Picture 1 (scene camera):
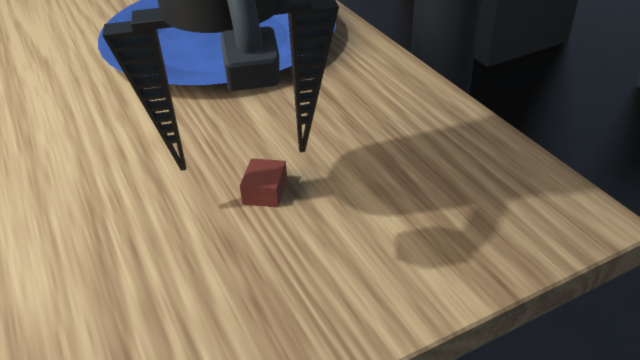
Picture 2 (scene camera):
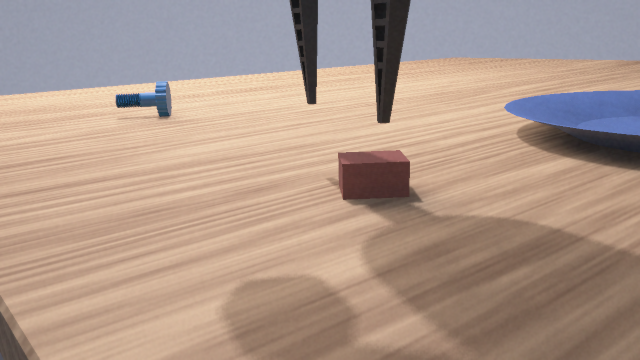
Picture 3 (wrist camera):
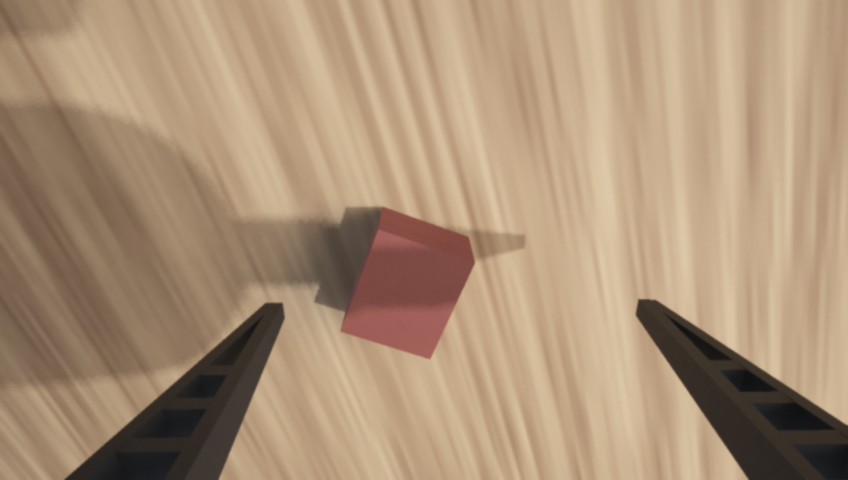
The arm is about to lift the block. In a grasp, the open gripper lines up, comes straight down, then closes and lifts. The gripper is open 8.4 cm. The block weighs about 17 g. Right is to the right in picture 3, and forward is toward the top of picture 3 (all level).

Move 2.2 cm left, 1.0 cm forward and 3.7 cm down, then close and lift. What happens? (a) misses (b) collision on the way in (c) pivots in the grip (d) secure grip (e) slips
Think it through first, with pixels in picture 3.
Open fingertips: (235, 217) and (516, 215)
Their height above the table: 0.5 cm
Way in: clear.
The fingers overlap it by 1.4 cm from their tips.
They meet a corner or a slope.
That's too steep for friction to hold.
Answer: e
